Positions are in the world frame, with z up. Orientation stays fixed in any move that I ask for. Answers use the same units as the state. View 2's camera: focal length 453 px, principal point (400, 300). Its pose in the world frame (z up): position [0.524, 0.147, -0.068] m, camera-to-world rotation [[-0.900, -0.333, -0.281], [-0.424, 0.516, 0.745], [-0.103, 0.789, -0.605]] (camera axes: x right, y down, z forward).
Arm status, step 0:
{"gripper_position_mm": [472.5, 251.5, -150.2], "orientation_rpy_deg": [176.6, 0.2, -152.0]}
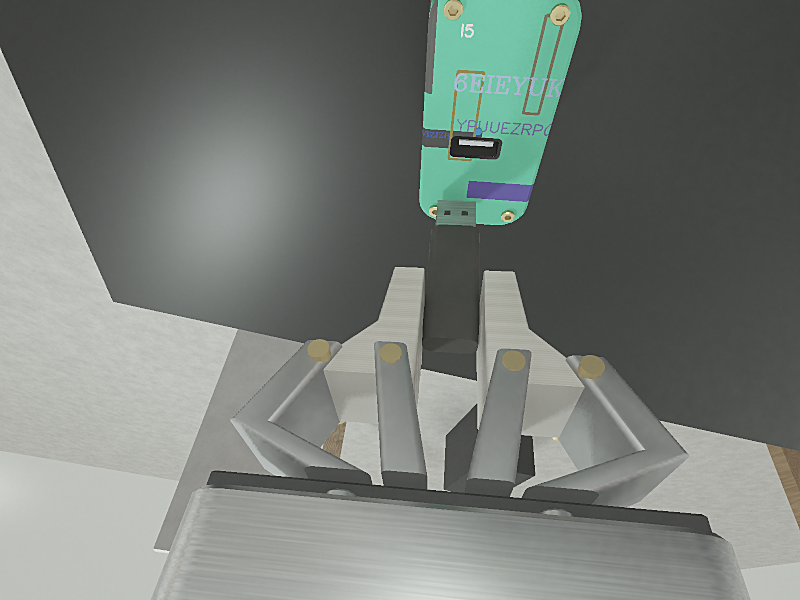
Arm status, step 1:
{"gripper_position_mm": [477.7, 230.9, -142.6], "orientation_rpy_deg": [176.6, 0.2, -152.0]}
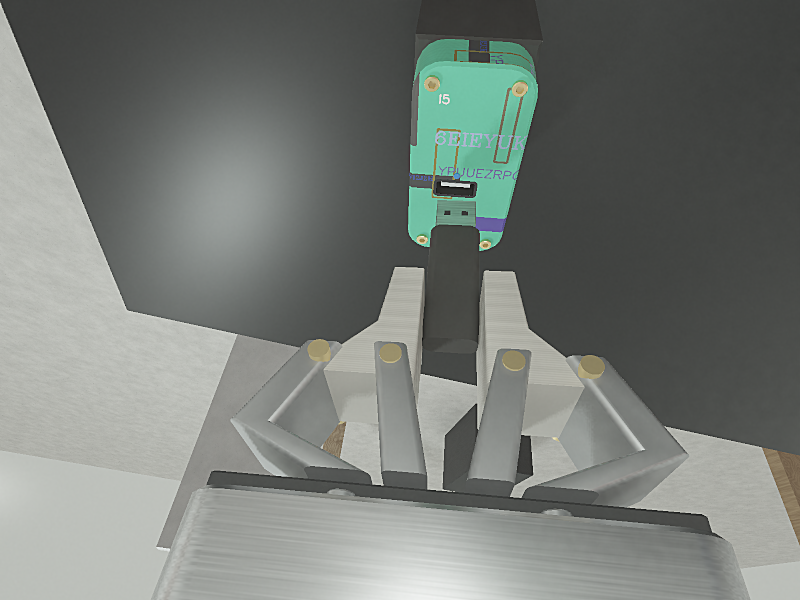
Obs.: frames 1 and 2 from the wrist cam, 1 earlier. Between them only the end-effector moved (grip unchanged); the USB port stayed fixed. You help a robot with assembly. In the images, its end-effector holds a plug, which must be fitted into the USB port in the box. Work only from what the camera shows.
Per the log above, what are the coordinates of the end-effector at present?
[477.7, 230.9, -142.6]
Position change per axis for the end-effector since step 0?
[5.2, -20.6, 7.6]
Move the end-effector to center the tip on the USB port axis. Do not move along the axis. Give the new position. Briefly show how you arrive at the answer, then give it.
Now at [477.7, 230.9, -142.6]
Move by [0.1, 1.2, 0.0]
x: 477.7 + 0.1 = 477.8
y: 230.9 + 1.2 = 232.1
z: -142.6 + 0.0 = -142.6
Answer: [477.8, 232.1, -142.6]
